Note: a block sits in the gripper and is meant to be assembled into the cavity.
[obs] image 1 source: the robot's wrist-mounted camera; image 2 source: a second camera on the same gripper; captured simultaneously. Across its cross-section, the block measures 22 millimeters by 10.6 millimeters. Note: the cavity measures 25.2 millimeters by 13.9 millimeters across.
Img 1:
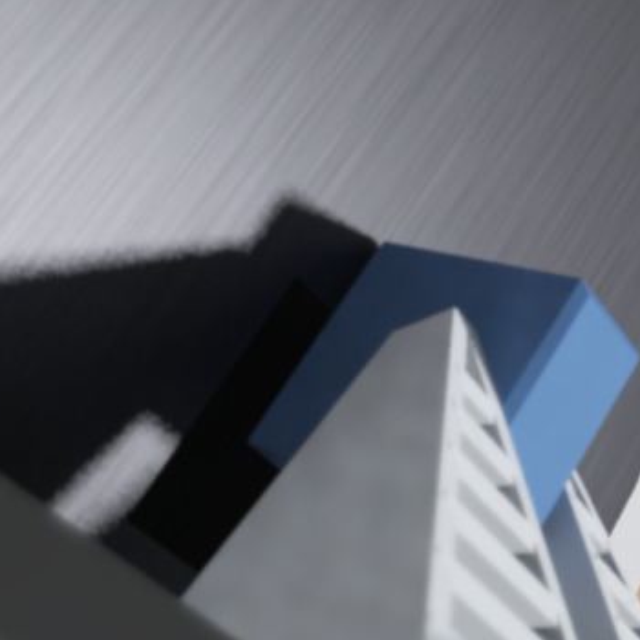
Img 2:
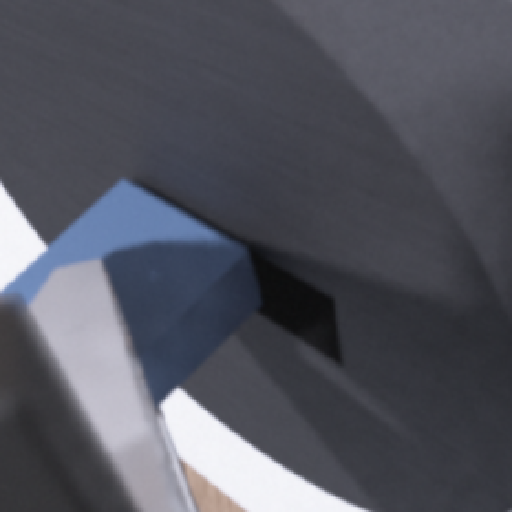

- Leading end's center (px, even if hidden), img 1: [345, 370]
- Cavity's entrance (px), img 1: [261, 435]
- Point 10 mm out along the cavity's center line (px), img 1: [335, 466]
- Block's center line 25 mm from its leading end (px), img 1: [546, 431]
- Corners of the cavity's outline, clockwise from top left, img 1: [296, 274], [380, 362], [227, 594], [125, 519]
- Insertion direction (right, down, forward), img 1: [-0.70, -0.20, 0.69]
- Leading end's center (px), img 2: [194, 235]
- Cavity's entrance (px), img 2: [257, 284]
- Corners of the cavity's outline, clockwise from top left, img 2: [174, 206], [334, 298], [343, 367], [196, 274]
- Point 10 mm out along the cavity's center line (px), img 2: [201, 337]
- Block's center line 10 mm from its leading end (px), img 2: [140, 287]
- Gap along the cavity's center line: 0 mm
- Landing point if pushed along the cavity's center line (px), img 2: [197, 233]
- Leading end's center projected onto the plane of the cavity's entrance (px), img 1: [342, 369]

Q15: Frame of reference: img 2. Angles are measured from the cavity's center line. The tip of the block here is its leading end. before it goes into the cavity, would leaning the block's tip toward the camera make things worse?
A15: yes

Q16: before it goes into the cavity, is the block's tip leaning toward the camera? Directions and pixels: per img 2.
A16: yes

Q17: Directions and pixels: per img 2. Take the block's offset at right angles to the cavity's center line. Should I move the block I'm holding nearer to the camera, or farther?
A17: I should move it nearer.

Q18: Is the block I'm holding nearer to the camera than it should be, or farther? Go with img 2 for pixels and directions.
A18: It's farther than it should be.

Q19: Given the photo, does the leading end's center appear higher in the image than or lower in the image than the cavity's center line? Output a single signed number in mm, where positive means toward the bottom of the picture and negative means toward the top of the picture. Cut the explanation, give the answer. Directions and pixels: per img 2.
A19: -10

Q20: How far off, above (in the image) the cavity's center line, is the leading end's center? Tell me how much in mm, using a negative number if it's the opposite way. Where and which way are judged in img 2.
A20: 10

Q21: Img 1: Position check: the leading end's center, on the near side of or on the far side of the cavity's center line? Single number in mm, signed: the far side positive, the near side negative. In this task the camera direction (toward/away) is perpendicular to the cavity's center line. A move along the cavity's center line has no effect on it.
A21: 6

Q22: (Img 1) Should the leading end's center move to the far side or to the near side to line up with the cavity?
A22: Near side
